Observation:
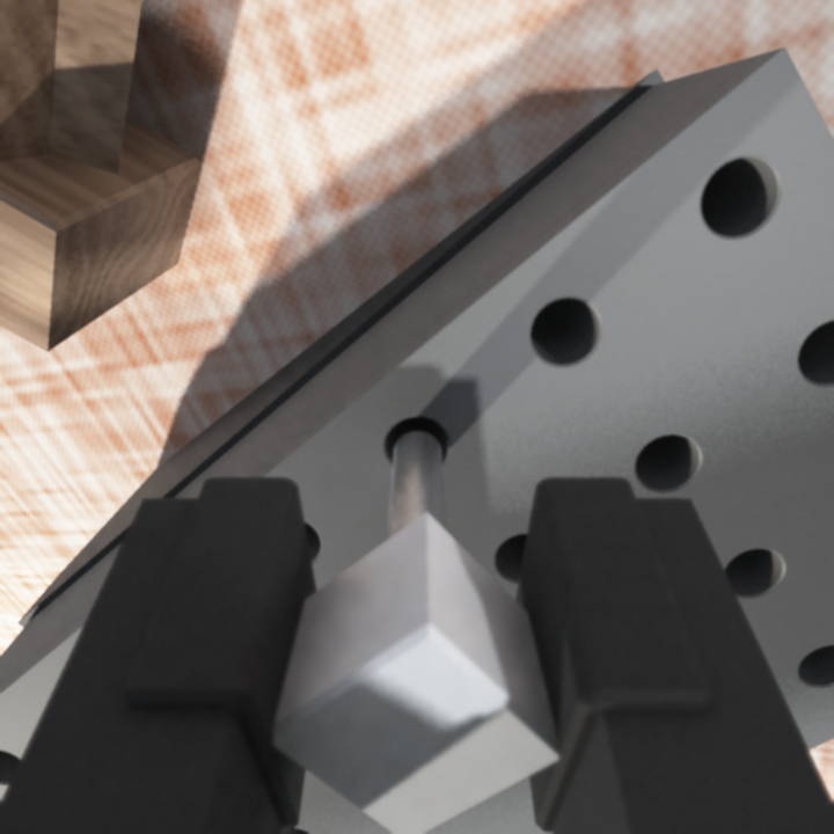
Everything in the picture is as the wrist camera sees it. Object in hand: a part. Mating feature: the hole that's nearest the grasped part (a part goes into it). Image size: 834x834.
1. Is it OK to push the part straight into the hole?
Yes. It's lined up and straight, so push it straight in.

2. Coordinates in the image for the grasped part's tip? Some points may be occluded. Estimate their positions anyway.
(417, 451)

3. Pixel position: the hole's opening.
(417, 446)

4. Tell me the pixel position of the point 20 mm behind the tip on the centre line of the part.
(417, 536)

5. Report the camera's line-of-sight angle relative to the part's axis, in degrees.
27

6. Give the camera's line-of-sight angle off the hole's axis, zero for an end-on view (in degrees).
26

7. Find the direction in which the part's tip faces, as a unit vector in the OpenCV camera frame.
[0.00, -0.40, 0.92]

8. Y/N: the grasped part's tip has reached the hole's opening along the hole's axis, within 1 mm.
Yes

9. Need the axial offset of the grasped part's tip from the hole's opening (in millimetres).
0

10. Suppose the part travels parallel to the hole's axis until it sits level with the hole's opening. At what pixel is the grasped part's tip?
(417, 450)
